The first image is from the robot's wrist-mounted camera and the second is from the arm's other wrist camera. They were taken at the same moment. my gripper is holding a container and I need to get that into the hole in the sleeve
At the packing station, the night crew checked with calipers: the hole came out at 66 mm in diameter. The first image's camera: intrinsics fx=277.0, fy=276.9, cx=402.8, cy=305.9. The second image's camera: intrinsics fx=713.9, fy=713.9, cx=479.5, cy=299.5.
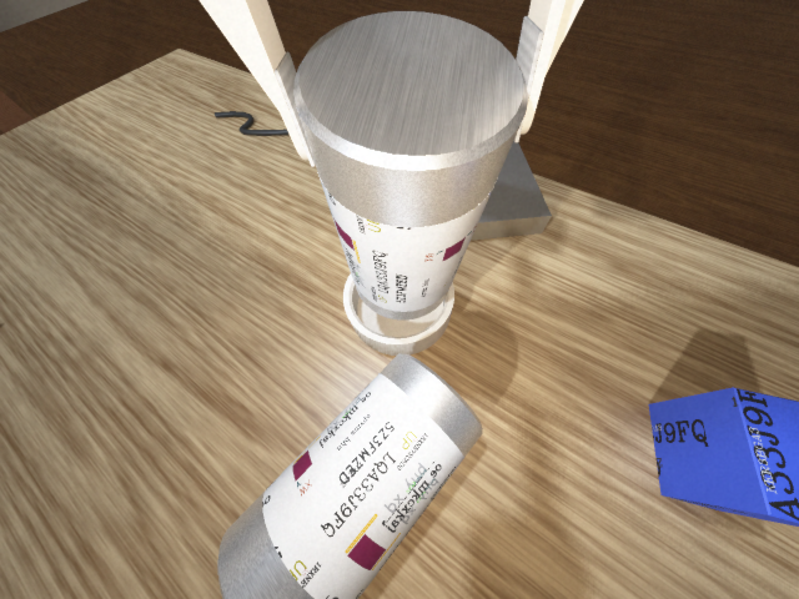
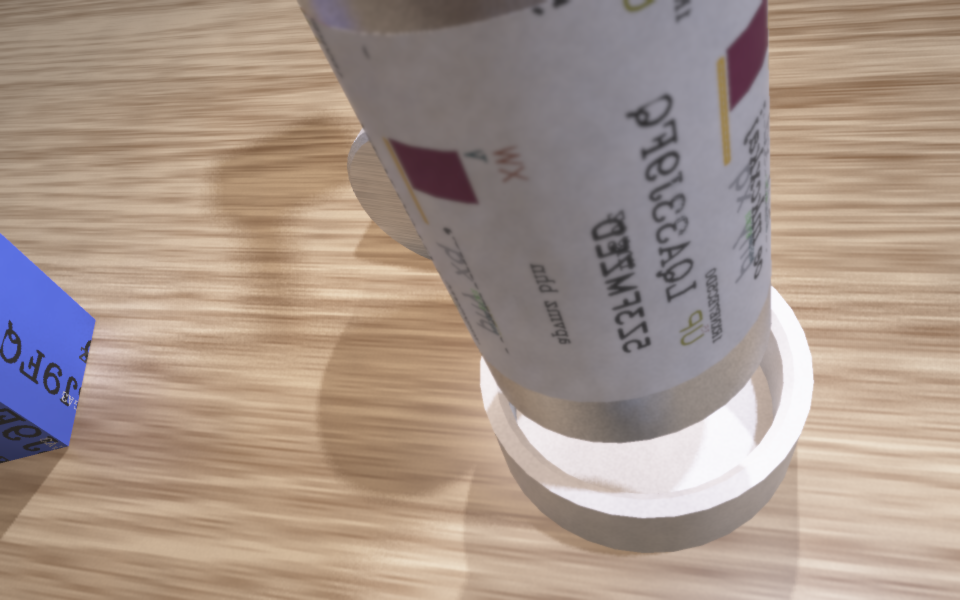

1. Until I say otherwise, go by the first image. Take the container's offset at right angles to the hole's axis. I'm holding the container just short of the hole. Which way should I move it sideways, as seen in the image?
Left.
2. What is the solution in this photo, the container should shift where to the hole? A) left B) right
A
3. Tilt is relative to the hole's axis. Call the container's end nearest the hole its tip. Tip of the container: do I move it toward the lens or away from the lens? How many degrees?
Toward the lens, 7°
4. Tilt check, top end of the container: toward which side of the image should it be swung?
Left
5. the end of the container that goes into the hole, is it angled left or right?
left
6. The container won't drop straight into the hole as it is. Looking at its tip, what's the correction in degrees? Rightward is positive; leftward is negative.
+3°
